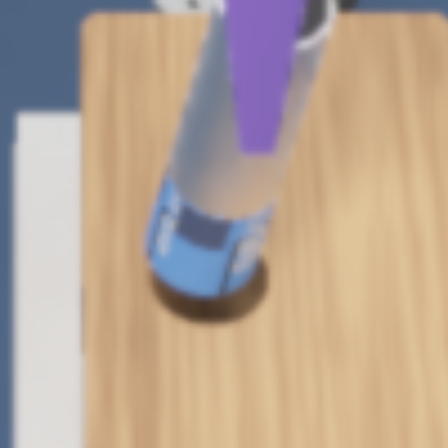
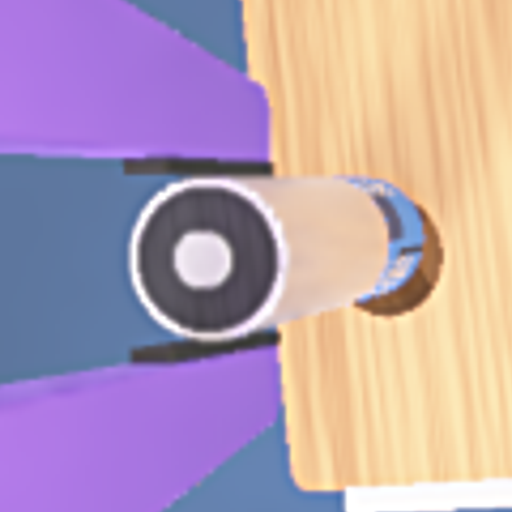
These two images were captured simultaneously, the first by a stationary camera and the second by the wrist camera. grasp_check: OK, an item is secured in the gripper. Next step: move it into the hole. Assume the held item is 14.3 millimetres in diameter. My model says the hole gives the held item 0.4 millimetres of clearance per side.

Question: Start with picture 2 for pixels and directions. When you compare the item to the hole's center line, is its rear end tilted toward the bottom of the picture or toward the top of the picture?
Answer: down
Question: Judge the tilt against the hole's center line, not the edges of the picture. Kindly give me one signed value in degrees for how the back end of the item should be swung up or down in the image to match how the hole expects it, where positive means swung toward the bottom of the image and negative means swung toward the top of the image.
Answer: -2°
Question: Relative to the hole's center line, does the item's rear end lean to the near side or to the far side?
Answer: near side
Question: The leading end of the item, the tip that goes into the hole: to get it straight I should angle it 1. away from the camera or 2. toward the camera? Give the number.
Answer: 2
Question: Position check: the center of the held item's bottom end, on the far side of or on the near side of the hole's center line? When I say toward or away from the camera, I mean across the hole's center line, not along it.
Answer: far side
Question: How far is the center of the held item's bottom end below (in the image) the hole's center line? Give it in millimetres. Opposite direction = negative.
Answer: -2.4
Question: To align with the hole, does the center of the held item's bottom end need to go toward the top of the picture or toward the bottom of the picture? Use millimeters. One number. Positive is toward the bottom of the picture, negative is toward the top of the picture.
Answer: 2.4
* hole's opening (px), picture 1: (210, 278)
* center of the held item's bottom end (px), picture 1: (200, 250)
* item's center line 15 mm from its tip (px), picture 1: (222, 178)
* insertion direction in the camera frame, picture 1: [0.00, 0.72, 0.70]
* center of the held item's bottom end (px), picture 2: (366, 237)
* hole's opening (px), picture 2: (385, 255)
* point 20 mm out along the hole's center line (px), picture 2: (309, 261)
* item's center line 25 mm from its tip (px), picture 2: (299, 246)
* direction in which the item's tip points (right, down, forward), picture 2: [0.13, -0.04, 0.99]
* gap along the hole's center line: 2.4 mm
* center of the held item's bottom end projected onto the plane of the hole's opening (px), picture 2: (374, 236)
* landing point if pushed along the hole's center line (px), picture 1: (200, 262)
